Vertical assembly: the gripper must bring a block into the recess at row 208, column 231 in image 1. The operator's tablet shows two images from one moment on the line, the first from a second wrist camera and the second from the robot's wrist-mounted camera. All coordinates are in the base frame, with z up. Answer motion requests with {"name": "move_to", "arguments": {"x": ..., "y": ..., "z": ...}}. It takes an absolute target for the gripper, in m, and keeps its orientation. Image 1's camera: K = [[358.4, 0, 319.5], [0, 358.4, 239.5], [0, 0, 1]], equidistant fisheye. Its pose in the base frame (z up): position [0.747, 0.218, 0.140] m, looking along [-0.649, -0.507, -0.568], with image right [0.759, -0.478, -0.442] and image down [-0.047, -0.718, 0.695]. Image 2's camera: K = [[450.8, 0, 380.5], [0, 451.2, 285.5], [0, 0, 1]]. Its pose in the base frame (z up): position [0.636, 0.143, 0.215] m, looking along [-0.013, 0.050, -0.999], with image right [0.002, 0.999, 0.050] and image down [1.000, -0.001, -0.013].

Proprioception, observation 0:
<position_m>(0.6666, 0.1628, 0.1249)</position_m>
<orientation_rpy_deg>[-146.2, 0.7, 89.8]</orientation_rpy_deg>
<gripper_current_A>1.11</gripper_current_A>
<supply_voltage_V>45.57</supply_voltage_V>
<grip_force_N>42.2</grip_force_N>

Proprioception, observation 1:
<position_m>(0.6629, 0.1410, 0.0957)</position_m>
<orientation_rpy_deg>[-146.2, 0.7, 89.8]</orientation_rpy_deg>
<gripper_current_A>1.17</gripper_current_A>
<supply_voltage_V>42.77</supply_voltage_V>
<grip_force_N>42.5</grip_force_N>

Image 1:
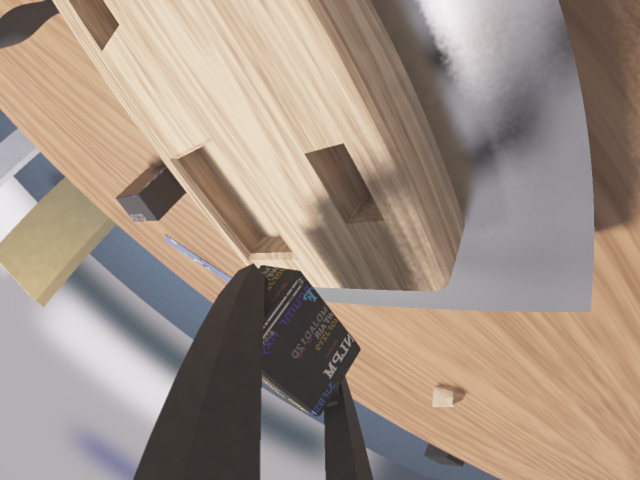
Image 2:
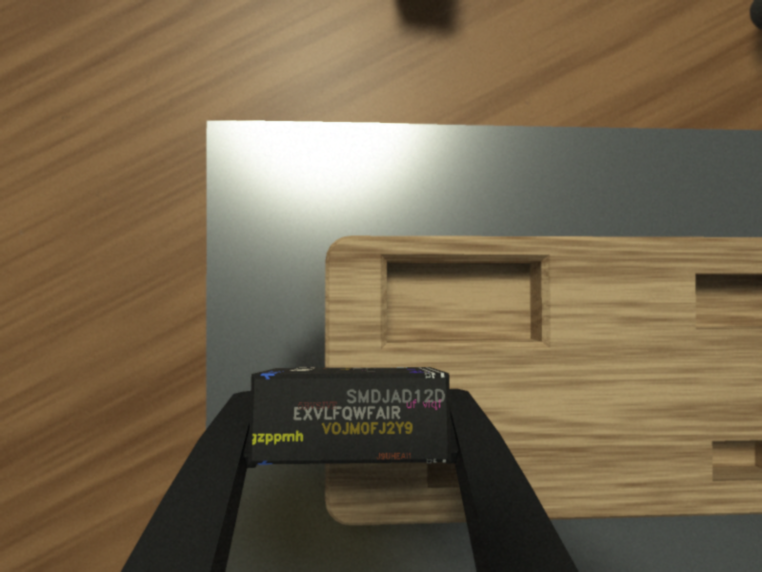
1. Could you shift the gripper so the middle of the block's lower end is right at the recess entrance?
{"name": "move_to", "arguments": {"x": 0.6355, "y": 0.1766, "z": 0.0805}}

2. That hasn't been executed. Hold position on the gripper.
{"name": "move_to", "arguments": {"x": 0.6629, "y": 0.1410, "z": 0.0957}}

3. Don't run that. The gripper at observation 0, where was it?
(0.6666, 0.1628, 0.1249)
